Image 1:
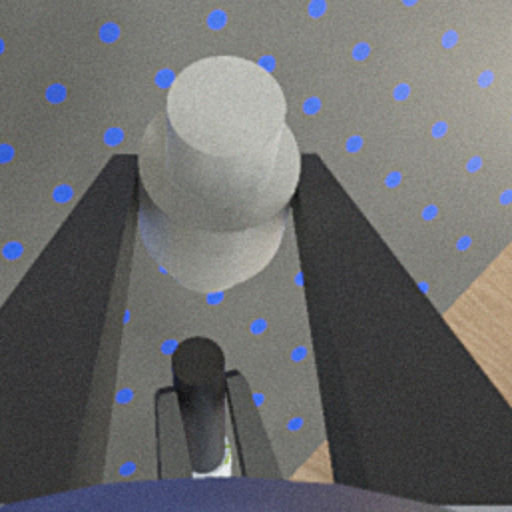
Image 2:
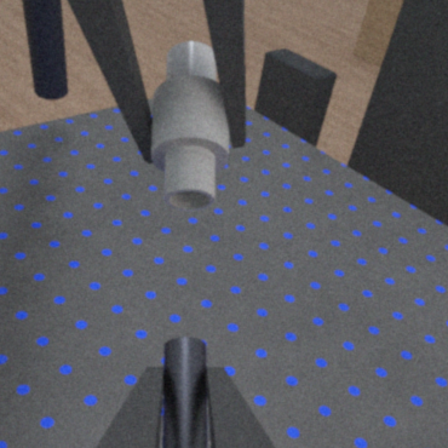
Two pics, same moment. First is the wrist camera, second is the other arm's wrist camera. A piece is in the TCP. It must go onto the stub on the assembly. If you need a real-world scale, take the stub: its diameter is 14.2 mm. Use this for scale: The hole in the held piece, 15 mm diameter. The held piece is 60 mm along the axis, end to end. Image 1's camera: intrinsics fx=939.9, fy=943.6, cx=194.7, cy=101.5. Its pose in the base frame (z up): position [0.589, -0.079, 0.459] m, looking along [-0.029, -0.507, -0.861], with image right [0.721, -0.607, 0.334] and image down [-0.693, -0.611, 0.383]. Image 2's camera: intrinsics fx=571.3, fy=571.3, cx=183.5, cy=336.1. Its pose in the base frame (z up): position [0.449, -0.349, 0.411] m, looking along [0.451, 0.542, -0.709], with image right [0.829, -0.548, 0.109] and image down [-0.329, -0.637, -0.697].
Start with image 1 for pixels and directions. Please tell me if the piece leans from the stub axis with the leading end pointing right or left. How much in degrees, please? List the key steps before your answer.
Leading end at (206, 252)
50 mm back along its center line: (222, 135)
If it were straight, that would be at (202, 88)
The difference has a component of 17.7 px right
At about 5.68 px/mm, that's 17.7 / 5.68 = 3.1 mm
Its tail end leans asin(3.1 / 50) = 4° that way, so its leading end points left
Final answer: Left, 4°

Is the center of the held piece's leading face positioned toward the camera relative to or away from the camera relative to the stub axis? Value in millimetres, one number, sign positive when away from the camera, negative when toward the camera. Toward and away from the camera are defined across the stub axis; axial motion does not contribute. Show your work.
Image 1: leading end at (206, 252), stub at (197, 360)
Image 2: leading end at (189, 200), stub at (185, 345)
Let g be the gap along the axis, d the offset away from image 1's camera, and s the offset to the right in image 1
s ≈ 3.1 mm
In image 1 it looks 22.4 mm out along the axis: 0.49 g + 0.87 d - 0.01 s = 22.4
In image 2 it looks 53.6 mm out along the axis: 0.92 g - 0.39 d + 0.09 s = 53.6
Solving: g = 55.6 mm, d = -5.5 mm
Final answer: -5.5

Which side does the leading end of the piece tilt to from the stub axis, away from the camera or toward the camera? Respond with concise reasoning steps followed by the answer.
If it were straight, the piece would be seen about 35° from end-on
It's seen about 24° from end-on
Its tail end leans 35 - 24 = 11° toward the camera, so its leading end points away from the camera
Final answer: Away
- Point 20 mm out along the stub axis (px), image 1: (196, 319)
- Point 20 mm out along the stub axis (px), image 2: (185, 293)
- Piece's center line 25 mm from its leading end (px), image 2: (190, 139)
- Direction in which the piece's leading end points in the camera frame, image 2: [-0.01, 0.98, -0.21]
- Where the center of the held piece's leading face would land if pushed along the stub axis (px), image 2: (190, 338)
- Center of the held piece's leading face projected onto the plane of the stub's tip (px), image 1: (210, 379)
